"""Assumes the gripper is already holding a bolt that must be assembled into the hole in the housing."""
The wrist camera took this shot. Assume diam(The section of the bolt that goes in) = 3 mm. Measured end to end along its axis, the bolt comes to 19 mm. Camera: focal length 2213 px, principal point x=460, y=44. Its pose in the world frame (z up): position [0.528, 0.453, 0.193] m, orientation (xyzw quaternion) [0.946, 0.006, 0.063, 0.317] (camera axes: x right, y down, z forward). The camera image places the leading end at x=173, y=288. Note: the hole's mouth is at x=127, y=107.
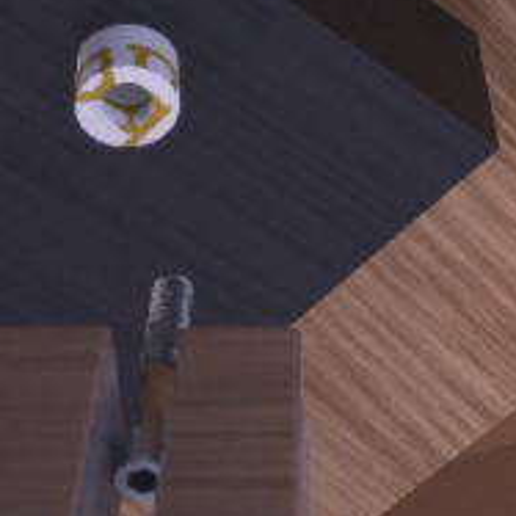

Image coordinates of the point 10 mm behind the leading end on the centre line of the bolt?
x=158, y=384

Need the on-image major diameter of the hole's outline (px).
55 px

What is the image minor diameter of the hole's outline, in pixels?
42 px

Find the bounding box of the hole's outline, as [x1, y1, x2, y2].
[100, 85, 154, 128]

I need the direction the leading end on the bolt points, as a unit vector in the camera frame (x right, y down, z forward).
[0.00, -0.60, 0.80]

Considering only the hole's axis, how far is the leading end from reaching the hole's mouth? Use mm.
25 mm

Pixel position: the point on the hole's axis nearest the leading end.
x=126, y=311

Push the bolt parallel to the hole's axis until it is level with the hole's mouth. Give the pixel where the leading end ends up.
x=169, y=85

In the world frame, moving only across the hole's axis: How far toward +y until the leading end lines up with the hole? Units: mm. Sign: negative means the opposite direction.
-2

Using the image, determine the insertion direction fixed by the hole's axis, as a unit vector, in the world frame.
[0.00, 0.00, -1.00]

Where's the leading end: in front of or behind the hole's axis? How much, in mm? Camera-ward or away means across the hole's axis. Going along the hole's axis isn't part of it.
in front, 2 mm

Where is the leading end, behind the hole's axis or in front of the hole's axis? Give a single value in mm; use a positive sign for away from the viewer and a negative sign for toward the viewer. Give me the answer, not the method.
-2

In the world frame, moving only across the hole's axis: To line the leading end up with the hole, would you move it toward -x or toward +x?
-x

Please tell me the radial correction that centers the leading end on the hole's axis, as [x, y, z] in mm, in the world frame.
[-3.6, -2.2, 0.0]

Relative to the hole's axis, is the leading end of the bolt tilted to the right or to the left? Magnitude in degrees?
right, 7°

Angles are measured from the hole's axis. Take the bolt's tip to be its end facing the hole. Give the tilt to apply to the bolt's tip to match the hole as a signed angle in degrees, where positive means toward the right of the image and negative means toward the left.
-7°
